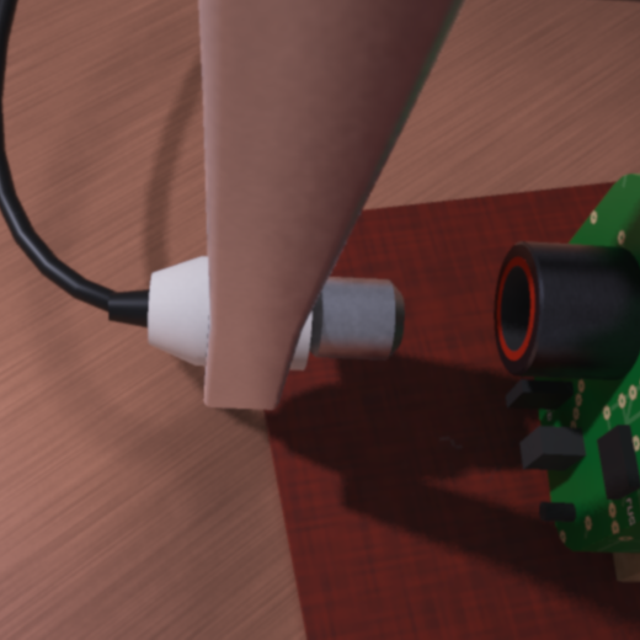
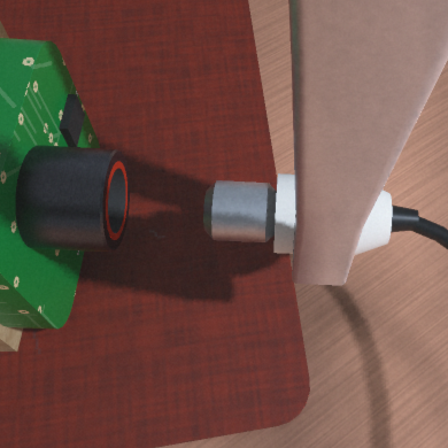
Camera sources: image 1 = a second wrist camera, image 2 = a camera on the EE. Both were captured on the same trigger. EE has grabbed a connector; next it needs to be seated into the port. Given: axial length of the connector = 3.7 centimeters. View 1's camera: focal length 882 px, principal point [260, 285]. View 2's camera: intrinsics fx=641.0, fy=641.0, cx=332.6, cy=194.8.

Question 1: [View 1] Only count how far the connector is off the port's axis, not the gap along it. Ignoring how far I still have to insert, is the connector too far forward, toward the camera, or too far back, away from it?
It's too far back.
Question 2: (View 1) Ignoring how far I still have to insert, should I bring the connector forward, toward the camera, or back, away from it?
I should bring it forward.
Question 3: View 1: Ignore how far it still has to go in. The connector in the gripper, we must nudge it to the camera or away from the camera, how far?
To the camera, 3 mm.
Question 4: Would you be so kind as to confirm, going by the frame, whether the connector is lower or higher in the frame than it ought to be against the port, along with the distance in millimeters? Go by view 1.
Lower, 3 mm
